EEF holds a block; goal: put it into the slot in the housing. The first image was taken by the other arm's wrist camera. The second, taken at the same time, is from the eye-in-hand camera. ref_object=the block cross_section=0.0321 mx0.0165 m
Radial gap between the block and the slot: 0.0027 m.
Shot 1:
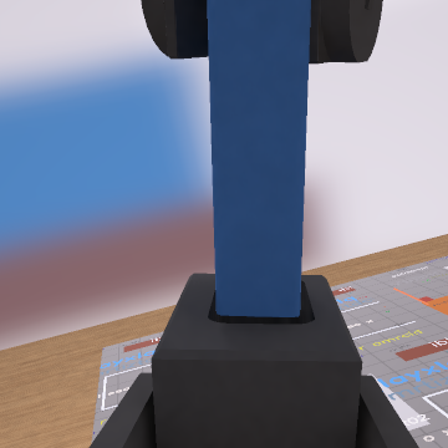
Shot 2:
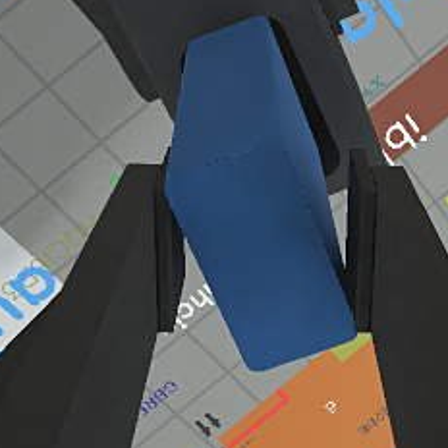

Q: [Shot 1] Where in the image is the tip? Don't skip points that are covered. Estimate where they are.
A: (261, 292)
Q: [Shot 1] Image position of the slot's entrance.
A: (261, 297)
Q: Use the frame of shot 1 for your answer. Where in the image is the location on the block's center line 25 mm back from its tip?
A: (262, 172)
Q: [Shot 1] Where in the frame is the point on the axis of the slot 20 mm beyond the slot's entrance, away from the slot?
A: (262, 206)
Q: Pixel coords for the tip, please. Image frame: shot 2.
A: (254, 101)
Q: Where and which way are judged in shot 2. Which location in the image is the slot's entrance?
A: (262, 113)
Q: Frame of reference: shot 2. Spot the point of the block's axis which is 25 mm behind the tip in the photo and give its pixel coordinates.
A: (258, 150)
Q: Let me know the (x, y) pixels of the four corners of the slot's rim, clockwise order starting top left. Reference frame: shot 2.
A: (172, 54), (275, 9), (346, 168), (251, 207)
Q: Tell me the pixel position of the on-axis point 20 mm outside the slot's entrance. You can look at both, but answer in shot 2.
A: (266, 155)
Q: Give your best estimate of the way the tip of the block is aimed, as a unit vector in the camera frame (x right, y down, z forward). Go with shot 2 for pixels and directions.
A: [-0.06, -0.40, 0.92]
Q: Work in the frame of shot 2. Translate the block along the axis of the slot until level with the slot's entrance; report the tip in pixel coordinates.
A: (254, 97)
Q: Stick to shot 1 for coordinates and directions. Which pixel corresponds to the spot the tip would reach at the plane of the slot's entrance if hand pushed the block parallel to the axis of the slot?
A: (261, 302)
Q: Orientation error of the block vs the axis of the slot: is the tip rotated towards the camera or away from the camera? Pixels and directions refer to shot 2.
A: away
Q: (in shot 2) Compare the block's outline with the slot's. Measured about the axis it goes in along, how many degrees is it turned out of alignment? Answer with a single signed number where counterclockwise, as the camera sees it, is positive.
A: -3 degrees
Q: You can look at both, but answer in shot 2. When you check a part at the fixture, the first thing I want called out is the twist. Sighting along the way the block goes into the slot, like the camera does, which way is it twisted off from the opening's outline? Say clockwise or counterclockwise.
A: clockwise
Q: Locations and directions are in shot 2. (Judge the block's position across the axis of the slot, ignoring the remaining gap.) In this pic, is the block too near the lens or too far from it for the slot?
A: Too near
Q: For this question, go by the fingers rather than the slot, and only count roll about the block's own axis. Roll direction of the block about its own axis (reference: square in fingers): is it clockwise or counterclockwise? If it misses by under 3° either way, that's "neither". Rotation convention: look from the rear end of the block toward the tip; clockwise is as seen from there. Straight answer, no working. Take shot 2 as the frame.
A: counterclockwise
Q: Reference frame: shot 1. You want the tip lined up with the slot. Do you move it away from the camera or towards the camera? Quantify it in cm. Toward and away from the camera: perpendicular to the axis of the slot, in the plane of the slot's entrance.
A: 0.4 cm away
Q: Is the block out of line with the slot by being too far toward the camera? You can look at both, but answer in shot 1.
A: Yes
